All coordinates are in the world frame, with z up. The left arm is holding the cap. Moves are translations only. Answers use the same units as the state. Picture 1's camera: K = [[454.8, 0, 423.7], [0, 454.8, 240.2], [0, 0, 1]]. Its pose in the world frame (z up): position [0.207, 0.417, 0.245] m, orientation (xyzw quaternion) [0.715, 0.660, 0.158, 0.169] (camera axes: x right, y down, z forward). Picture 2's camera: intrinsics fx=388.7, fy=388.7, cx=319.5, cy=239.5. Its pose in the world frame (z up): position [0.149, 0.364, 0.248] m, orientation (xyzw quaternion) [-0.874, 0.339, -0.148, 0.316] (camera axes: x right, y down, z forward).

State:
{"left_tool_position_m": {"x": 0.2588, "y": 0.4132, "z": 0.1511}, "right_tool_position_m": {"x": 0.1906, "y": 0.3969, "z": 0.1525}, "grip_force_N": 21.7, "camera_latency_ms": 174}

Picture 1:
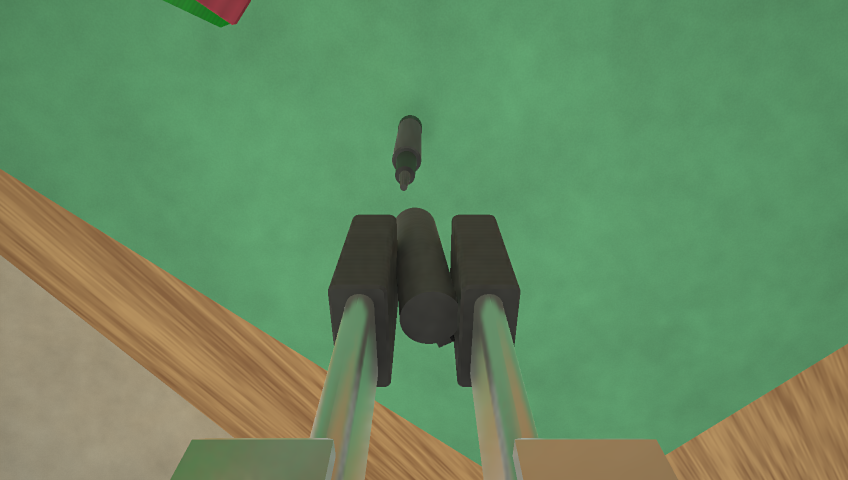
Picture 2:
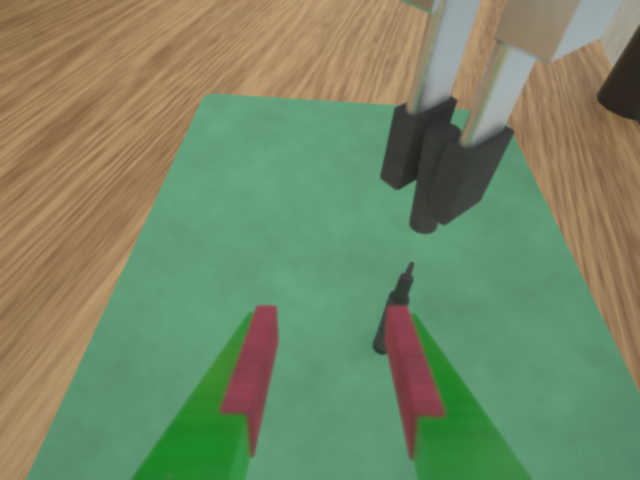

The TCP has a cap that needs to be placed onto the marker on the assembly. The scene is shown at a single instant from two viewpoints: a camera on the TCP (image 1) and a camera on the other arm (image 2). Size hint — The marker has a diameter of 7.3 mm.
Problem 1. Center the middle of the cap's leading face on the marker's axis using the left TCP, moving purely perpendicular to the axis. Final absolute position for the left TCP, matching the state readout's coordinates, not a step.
{"x": 0.2543, "y": 0.4100, "z": 0.1511}
